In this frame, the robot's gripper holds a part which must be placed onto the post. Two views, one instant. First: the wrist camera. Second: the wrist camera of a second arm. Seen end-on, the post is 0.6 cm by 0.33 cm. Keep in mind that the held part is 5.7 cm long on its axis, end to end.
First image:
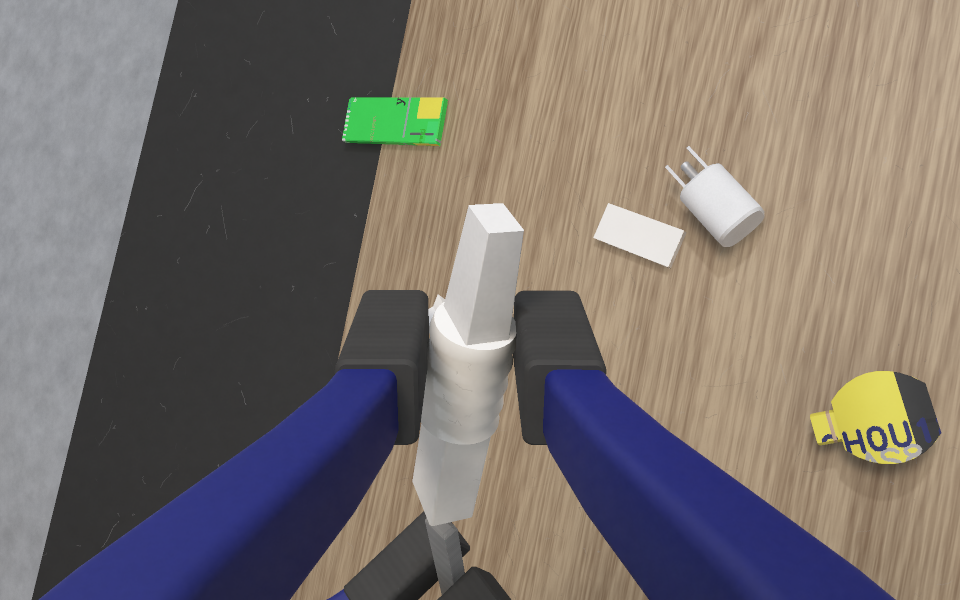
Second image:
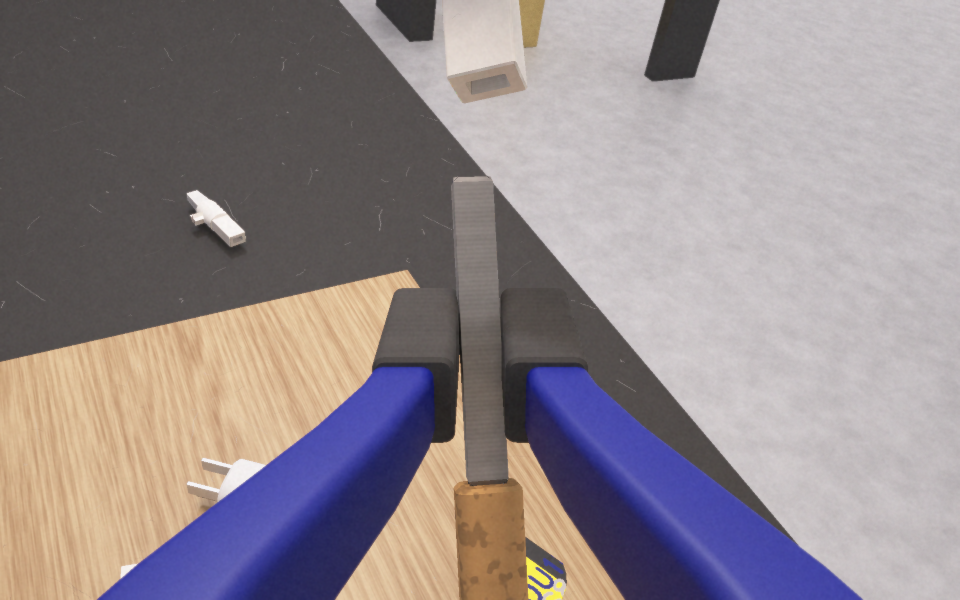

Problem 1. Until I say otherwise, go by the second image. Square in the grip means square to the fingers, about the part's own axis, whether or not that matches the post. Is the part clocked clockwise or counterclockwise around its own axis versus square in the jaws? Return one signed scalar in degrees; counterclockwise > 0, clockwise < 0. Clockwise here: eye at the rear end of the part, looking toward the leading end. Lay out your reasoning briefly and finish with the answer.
Across its leading end, its midline runs from (454, 92) to (522, 76)
Square in the fingers, that would run from (460, 98) to (516, 70)
So it's rolled about 21° counterclockwise
=> 21
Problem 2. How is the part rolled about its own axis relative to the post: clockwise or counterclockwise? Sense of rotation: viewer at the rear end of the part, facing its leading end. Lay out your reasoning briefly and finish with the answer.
Across its leading end, its midline runs from (454, 92) to (522, 76)
Matched to the post, that would run from (452, 84) to (522, 84)
So it's rolled about 23° clockwise
=> Clockwise
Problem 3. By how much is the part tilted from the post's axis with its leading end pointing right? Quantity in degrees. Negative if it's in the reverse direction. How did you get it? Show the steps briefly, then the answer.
Leading end at (487, 84)
10 mm back along its center line: (483, 27)
If it were straight, that would be at (484, 17)
The difference has a component of 1.4 px left
At about 6.63 px/mm, that's 1.4 / 6.63 = 0.2 mm
Its rear end leans asin(0.2 / 10) = 1° that way, so its leading end points right
=> 1
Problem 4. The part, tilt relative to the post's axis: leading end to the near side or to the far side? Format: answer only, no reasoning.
Near side
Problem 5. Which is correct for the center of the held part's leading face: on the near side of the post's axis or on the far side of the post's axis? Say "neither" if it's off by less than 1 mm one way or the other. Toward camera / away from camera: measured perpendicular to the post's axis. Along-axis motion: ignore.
neither
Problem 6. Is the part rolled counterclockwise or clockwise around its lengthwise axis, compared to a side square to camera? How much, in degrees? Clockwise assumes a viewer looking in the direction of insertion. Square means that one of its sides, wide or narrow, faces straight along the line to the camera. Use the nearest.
Clockwise, 13°
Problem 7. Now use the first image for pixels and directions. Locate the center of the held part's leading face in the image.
(441, 498)
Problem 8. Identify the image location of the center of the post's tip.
(440, 522)
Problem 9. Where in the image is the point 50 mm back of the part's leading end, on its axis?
(487, 263)
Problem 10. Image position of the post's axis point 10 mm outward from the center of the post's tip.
(435, 496)
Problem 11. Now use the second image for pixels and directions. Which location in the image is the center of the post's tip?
(471, 177)
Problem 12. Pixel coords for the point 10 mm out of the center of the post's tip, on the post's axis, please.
(468, 111)
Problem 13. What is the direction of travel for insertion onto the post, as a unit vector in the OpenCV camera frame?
[0.05, 1.00, -0.02]
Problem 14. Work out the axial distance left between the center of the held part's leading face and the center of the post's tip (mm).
13.7 mm
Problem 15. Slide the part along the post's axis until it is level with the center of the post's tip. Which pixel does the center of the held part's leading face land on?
(492, 176)
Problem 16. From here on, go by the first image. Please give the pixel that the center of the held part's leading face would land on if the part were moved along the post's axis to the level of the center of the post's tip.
(448, 535)
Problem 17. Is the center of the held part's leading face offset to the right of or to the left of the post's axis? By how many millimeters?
Right, 1.0 mm
